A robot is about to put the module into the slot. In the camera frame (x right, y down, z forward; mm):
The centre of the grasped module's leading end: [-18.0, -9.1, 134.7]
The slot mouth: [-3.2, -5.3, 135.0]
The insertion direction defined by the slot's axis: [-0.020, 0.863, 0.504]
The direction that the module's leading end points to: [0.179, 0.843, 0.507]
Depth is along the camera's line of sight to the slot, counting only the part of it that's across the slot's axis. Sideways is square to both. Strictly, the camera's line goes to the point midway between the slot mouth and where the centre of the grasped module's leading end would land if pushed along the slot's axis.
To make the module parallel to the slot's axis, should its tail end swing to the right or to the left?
right

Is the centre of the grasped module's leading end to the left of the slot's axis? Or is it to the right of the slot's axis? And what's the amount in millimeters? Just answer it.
left, 14.7 mm

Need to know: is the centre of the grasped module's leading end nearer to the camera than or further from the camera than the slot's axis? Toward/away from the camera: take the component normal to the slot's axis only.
further
